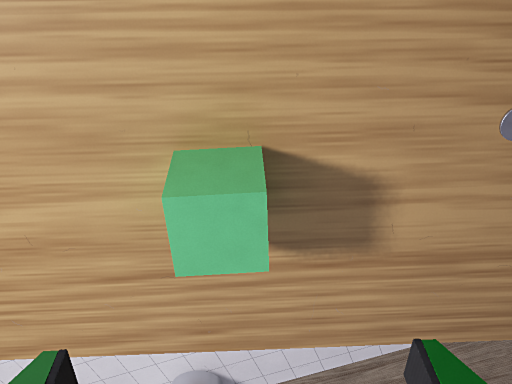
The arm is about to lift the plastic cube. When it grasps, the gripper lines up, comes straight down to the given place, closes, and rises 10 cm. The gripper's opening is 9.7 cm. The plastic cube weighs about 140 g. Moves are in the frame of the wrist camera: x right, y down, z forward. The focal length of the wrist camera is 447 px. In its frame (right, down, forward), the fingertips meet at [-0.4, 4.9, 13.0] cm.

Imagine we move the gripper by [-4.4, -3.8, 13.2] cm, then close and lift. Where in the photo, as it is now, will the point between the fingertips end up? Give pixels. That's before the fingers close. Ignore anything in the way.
[173, 211]

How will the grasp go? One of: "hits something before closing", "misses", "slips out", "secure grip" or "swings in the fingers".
hits something before closing
